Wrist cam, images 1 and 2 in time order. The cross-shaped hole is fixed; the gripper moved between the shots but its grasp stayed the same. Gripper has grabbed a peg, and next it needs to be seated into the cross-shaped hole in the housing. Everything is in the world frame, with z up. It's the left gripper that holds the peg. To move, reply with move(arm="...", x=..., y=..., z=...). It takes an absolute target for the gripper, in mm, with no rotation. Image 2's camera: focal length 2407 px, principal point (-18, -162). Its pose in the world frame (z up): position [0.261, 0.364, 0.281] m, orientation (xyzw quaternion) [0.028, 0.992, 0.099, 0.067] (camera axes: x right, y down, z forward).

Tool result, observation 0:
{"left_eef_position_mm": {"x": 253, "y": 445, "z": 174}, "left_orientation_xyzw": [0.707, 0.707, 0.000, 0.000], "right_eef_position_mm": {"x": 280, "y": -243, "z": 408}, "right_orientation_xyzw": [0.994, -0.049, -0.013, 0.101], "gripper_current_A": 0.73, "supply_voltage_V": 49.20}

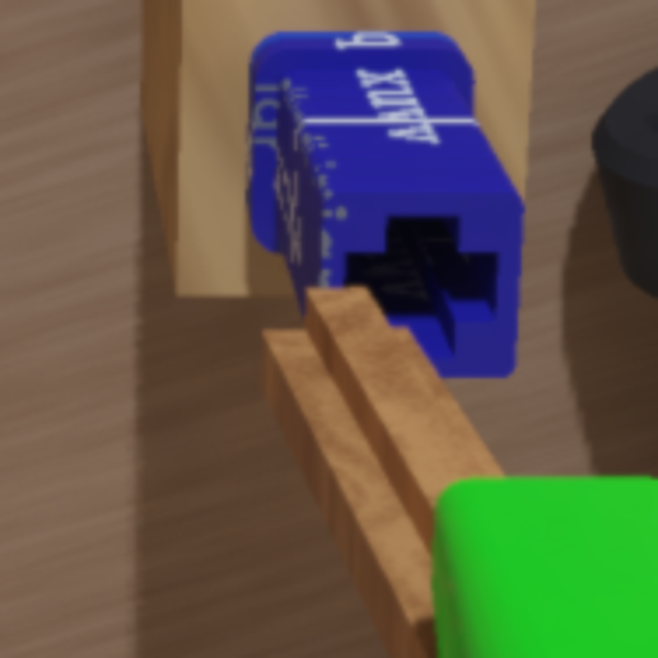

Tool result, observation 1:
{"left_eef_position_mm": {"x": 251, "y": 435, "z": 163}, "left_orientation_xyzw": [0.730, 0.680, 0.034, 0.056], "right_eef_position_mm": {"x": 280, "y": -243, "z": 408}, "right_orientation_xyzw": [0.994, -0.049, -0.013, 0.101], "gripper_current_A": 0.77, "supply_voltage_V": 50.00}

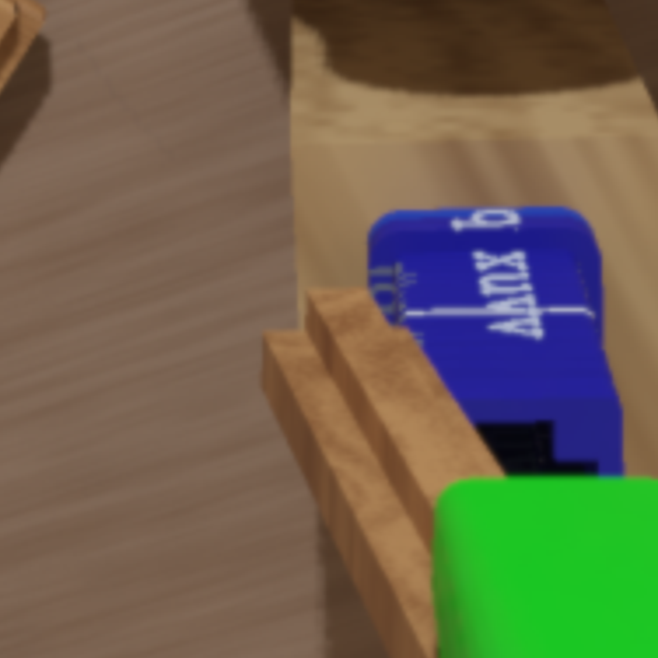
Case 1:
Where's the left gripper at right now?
{"x": 251, "y": 435, "z": 163}

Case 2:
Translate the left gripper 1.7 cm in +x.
move(arm="left", x=268, y=435, z=163)
